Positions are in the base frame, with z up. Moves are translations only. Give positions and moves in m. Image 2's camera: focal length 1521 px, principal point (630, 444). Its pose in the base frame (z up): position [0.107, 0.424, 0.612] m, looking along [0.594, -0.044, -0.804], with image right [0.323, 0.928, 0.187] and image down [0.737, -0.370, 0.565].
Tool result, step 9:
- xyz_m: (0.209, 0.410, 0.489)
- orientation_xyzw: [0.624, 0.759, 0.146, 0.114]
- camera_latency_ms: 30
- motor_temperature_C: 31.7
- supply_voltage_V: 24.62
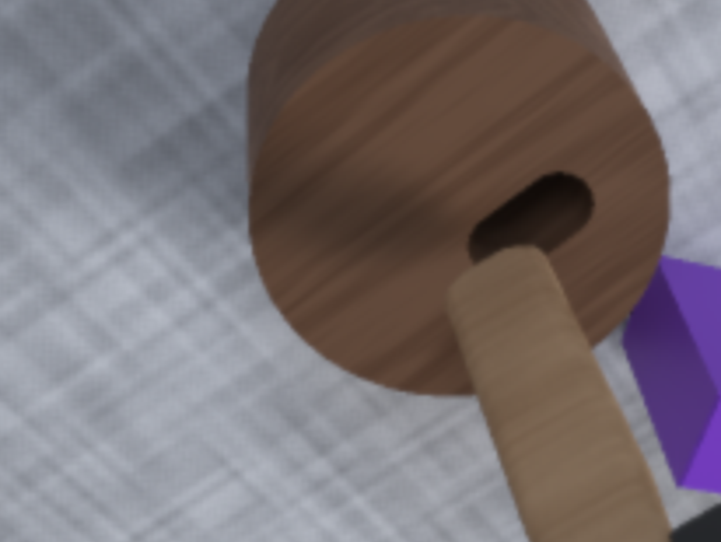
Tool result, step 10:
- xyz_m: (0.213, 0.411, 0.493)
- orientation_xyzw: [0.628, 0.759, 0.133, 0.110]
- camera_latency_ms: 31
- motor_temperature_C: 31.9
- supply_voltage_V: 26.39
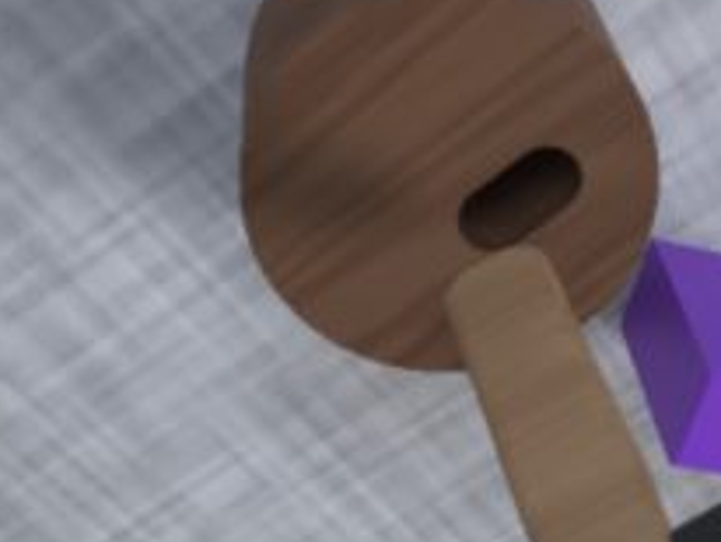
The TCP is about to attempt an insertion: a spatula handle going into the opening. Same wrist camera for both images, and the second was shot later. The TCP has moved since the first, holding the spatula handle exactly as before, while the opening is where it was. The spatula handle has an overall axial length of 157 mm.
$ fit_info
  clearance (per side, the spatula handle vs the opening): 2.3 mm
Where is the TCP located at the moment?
(0.213, 0.411, 0.493)
